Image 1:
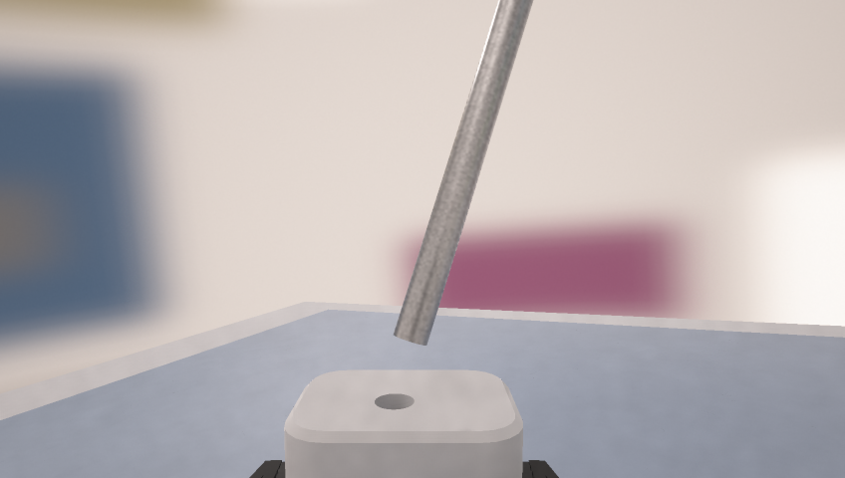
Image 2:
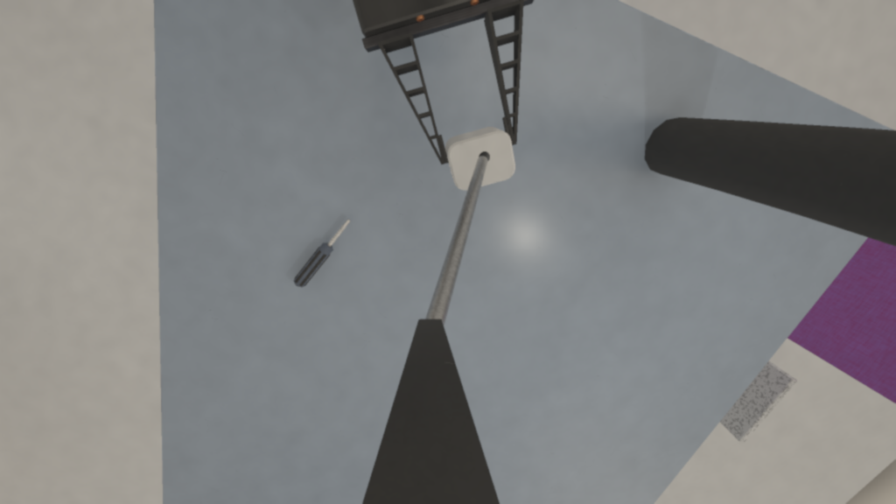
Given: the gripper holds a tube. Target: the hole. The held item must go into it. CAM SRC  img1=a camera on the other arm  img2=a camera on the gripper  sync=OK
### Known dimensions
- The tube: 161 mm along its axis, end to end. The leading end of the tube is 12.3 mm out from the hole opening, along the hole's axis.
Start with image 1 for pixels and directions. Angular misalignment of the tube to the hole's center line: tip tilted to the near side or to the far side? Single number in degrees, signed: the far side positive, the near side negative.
-10
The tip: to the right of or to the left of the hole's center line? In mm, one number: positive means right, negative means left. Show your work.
Tip at (410, 339), hole at (394, 401)
Gap along the axis ≈ 12.3 mm
Pushed straight in, it lands at (410, 402)
Its miss has a component of 15.7 px right
Scale that way ≈ 5.19 px/mm
Offset = 15.7 / 5.19 = 3.0 mm
Answer: 3.0
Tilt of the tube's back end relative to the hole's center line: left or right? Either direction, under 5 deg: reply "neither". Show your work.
Tip at (410, 339)
50 mm back along its center line: (486, 95)
If it were straight, that would be at (409, 70)
The difference has a component of 80.5 px right
At about 5.27 px/mm, that's 80.5 / 5.27 = 15.3 mm
Its back end leans asin(15.3 / 50) = 18° that way, so its tip points left
Answer: Right
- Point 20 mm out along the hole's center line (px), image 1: (393, 299)
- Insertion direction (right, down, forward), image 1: [0.00, 1.00, 0.10]
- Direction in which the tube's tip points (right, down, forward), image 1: [-0.30, 0.95, -0.08]
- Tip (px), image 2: (482, 161)
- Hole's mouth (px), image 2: (484, 157)
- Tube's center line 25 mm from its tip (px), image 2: (477, 178)
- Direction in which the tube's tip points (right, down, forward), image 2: [0.20, -0.61, 0.77]
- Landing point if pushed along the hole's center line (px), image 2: (479, 158)
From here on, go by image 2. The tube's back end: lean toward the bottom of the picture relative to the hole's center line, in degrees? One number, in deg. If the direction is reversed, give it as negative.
14
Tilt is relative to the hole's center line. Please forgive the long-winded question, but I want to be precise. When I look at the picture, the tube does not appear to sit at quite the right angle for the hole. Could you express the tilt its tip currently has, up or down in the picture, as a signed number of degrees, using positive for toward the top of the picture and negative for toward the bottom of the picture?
+14°
